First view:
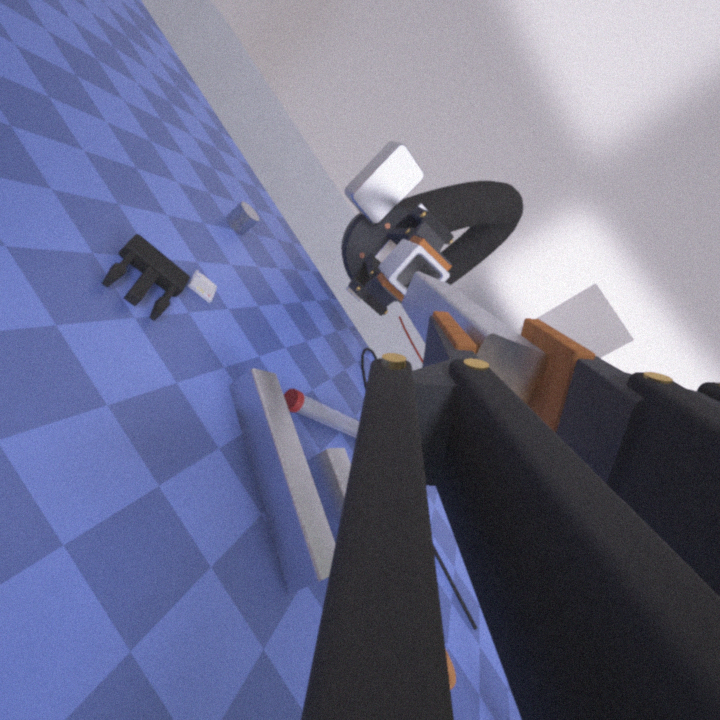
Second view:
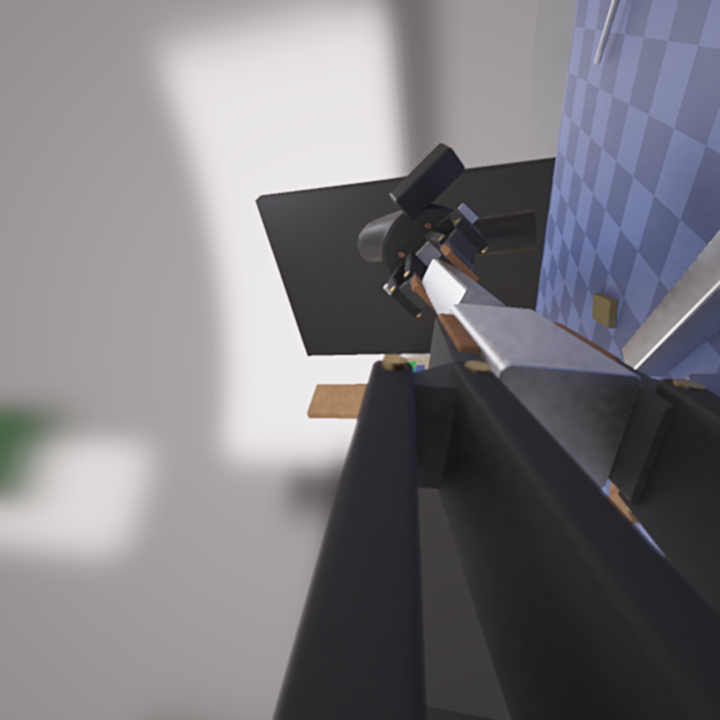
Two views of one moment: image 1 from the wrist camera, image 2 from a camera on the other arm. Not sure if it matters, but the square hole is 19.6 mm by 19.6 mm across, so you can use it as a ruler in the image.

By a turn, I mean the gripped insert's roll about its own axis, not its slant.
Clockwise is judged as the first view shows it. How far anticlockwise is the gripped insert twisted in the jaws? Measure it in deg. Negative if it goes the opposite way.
-18
